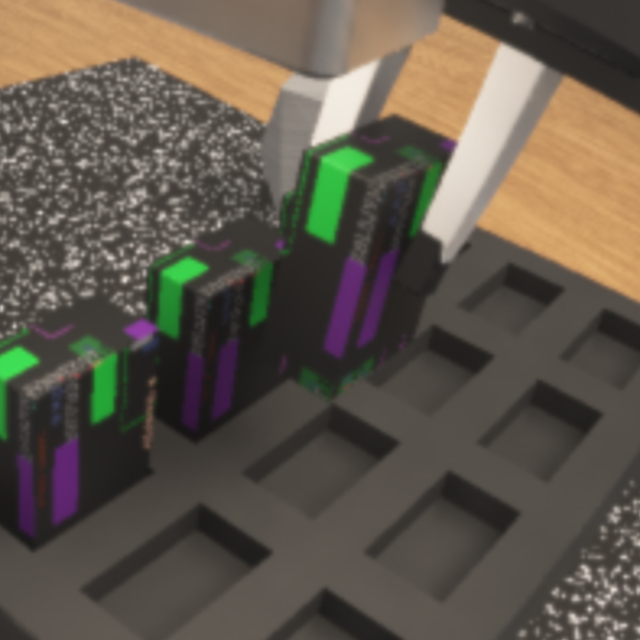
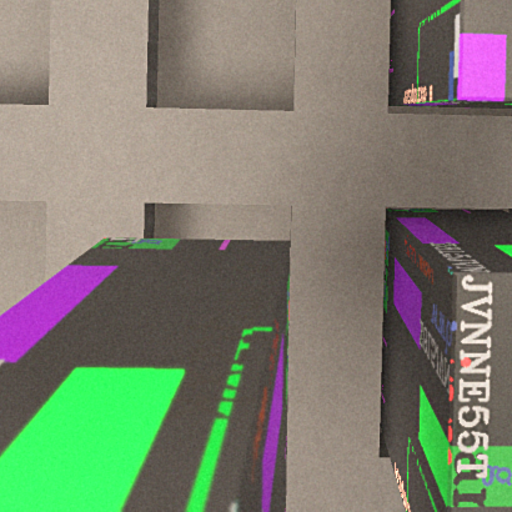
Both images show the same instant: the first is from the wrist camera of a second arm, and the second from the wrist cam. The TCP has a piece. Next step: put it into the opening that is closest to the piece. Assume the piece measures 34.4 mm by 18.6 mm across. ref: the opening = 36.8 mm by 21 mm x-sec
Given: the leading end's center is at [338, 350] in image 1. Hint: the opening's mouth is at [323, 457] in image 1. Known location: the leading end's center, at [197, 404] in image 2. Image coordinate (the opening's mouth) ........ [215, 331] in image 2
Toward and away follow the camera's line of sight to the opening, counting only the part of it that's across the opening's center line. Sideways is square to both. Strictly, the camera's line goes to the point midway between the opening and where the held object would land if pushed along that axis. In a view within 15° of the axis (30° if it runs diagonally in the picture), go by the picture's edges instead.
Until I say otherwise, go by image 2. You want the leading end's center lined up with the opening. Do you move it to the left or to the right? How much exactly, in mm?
Left, 0.5 mm
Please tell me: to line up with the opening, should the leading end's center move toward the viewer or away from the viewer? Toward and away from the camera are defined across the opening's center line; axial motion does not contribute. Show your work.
Image 2: leading end at [197, 404], opening at [215, 331]
Image 1: leading end at [338, 350], opening at [323, 457]
Let g be the gap along the axis, d the offset away from image 2's camera, and s the offset to the right in image 2
s ≈ 0.5 mm
In image 2 it looks 7.3 mm out along the axis: 0.29 g + 0.96 d - 0.01 s = 7.3
In image 1 it looks 23.0 mm out along the axis: 0.76 g + 0.46 d + 0.46 s = 23.0
Solving: g = 31.0 mm, d = -1.8 mm
So: Away
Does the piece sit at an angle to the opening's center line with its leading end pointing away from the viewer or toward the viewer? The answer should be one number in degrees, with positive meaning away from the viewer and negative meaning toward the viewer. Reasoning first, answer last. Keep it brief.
If it were straight, the piece would be seen about 22° from end-on
It's seen about 26° from end-on
Its back end leans 26 - 22 = 4° away from the viewer, so its leading end points toward the viewer
So: -4
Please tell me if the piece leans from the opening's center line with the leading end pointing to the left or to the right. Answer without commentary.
Right
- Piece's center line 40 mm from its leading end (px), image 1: [381, 184]
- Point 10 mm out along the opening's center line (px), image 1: [330, 424]
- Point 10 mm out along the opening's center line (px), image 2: [208, 354]
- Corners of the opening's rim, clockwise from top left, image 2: [144, 202], [291, 205], [285, 458], [139, 459]
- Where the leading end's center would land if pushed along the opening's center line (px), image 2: [223, 320]
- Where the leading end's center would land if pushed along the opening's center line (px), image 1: [316, 458]
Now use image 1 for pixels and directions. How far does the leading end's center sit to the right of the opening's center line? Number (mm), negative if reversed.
-1.7
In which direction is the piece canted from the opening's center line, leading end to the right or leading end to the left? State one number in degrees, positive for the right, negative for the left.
-4
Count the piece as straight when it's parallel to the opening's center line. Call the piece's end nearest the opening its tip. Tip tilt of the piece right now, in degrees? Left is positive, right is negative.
+4°
